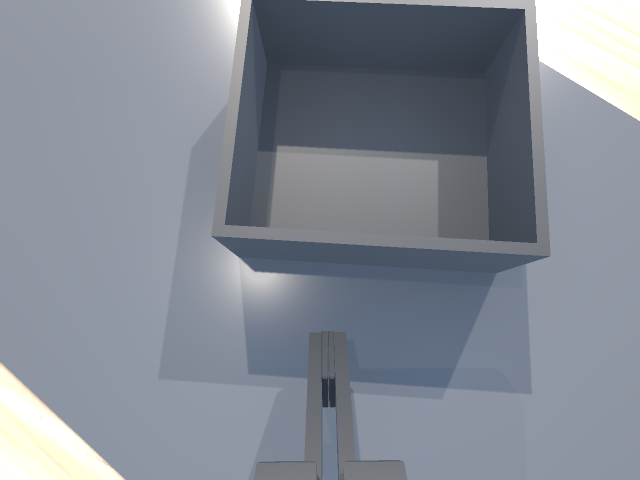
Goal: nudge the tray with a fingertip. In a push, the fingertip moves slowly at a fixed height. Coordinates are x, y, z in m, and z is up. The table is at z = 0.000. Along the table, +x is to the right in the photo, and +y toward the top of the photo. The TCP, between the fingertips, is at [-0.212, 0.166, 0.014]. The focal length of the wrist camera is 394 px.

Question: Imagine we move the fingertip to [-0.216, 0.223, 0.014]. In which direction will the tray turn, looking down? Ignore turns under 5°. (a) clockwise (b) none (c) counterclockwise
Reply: a

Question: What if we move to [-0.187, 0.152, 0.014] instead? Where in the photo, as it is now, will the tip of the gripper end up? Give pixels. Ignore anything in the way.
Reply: [396, 383]

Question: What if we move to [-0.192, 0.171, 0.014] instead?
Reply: [381, 330]

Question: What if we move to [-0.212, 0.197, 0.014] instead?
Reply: [327, 261]

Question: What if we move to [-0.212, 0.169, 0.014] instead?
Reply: [327, 337]
